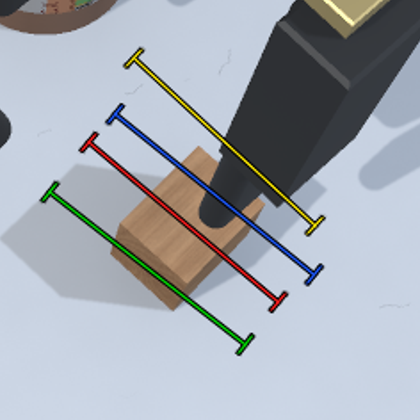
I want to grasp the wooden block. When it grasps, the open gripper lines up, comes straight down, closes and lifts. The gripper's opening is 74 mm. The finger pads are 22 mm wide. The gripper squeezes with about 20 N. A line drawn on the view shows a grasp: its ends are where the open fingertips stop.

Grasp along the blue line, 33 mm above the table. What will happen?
The fingers miss it, and close on air.
